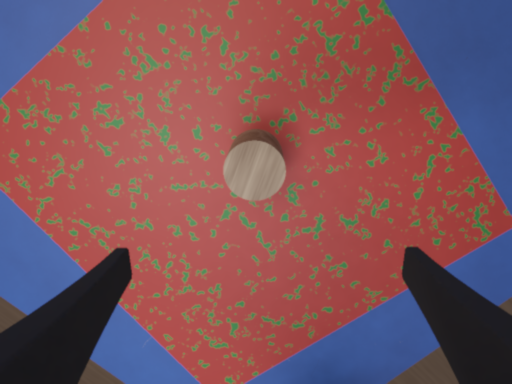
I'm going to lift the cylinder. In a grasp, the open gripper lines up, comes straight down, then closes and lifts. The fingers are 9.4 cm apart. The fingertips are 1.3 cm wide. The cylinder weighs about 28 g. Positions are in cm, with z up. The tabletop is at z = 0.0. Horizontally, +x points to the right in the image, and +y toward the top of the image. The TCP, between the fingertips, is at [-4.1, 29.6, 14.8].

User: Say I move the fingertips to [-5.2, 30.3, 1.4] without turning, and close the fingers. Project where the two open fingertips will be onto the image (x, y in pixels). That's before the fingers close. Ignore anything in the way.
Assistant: [180, 153] and [318, 151]

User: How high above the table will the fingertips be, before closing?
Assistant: 1.4 cm

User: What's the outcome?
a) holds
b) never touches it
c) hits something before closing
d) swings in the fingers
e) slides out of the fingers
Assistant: a
